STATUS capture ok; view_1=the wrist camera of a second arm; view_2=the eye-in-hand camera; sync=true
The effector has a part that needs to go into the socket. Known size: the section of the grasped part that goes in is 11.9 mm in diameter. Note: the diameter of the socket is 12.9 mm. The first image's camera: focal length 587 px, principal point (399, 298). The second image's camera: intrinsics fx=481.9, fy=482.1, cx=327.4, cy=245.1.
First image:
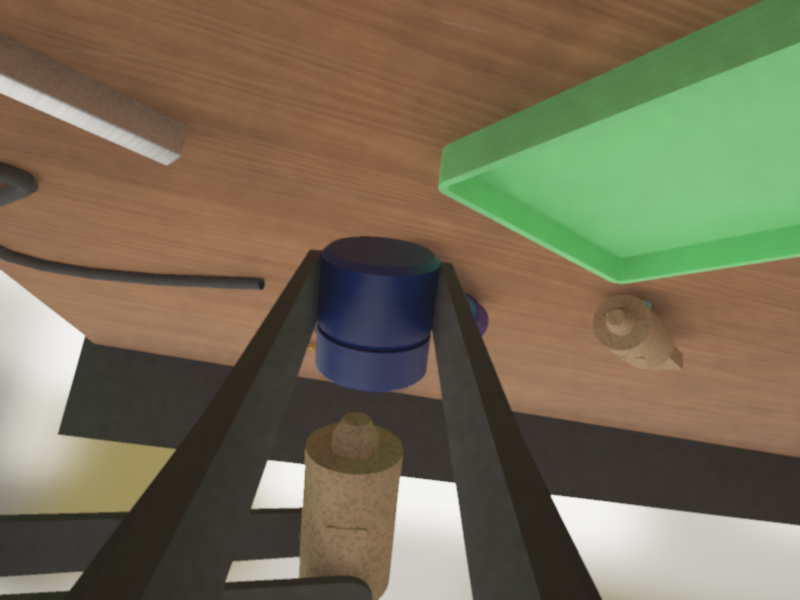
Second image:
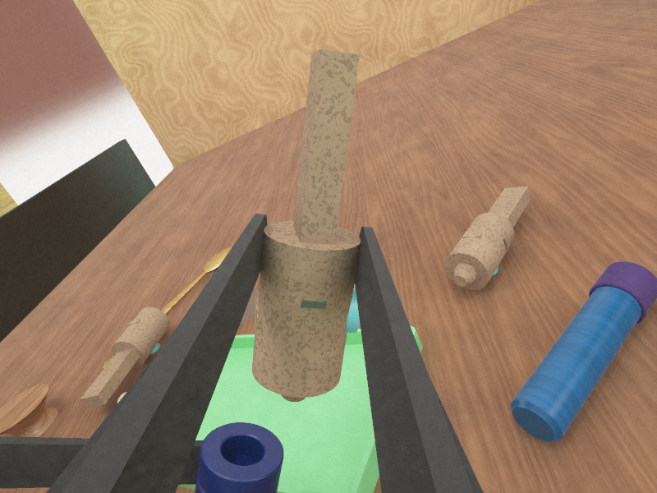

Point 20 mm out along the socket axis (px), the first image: (364, 440)
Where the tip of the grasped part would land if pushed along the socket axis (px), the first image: (363, 341)
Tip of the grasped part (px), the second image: (293, 394)
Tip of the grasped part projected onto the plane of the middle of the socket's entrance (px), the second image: (281, 455)
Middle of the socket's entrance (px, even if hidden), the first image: (371, 364)
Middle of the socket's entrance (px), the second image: (243, 448)

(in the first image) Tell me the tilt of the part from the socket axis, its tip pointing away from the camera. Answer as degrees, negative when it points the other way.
4
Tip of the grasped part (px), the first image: (356, 419)
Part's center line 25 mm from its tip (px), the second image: (302, 315)
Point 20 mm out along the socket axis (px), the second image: (252, 392)
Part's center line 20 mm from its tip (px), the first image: (351, 486)
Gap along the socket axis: 21.6 mm

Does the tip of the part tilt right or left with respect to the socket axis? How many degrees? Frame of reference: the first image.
0°

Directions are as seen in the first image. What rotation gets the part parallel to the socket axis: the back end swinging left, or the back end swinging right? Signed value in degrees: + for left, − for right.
0

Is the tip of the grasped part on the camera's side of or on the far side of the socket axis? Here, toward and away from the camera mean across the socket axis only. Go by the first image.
Far side

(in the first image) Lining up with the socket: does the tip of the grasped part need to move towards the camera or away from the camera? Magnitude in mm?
11.6 mm towards
